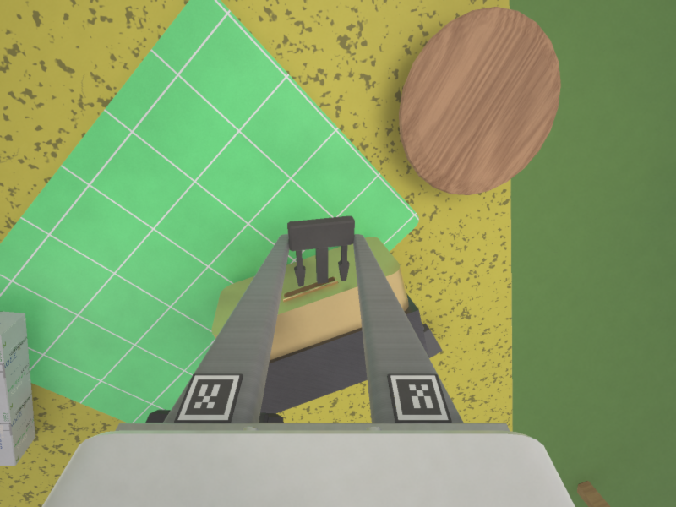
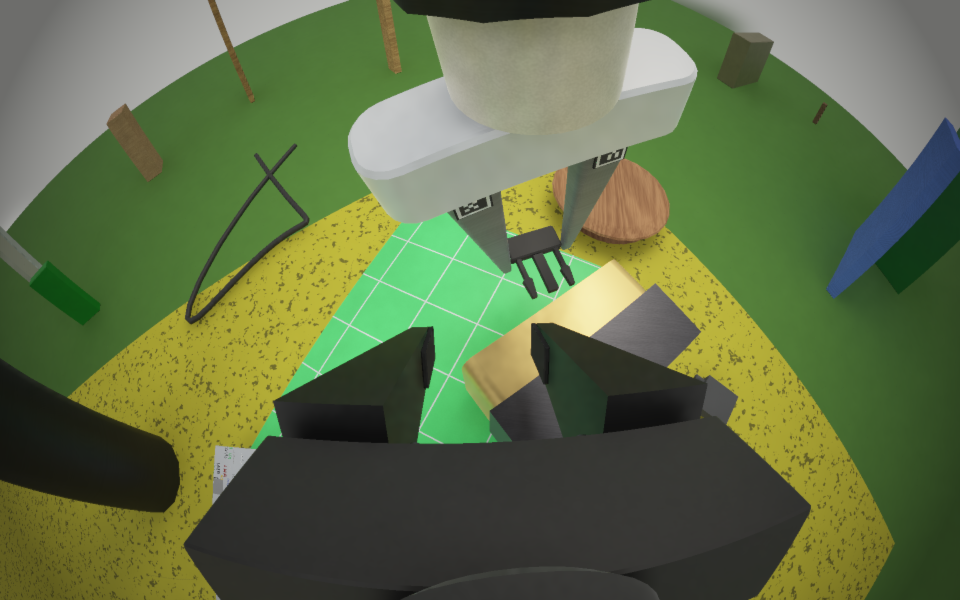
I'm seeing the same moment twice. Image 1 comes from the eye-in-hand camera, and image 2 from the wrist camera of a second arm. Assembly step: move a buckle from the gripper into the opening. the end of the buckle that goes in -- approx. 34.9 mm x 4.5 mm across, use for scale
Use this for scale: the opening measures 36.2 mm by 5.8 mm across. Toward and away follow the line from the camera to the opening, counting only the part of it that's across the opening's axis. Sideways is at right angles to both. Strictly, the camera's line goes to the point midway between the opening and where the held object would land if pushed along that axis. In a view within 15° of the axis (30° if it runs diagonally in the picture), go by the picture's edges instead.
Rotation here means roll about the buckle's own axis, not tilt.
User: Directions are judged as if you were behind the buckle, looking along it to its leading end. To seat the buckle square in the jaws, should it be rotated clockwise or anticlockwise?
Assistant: Clockwise
